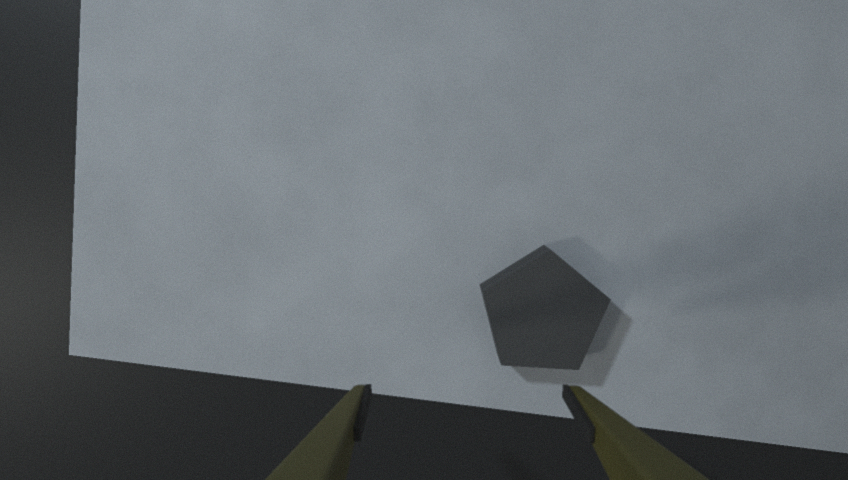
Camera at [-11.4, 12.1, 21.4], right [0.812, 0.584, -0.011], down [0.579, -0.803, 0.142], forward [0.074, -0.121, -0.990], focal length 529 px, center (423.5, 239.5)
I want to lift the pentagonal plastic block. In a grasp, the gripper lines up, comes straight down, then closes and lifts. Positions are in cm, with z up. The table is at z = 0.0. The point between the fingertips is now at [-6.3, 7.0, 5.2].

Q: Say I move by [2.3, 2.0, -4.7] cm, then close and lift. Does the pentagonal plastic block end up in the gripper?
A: Yes

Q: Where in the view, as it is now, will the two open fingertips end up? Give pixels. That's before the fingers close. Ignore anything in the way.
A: [458, 334] and [608, 334]

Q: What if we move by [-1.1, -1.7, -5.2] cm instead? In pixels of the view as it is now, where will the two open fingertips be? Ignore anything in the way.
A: [340, 354] and [485, 354]

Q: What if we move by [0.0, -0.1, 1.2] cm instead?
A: [365, 409] and [569, 410]

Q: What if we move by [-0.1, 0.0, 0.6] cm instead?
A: [368, 397] and [565, 397]

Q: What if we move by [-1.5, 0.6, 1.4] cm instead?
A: [334, 365] and [543, 366]

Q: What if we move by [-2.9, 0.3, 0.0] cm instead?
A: [301, 332] and [494, 333]

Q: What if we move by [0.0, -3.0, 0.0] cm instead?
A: [320, 459] and [506, 460]

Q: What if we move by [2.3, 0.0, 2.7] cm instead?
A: [430, 478] and [653, 479]
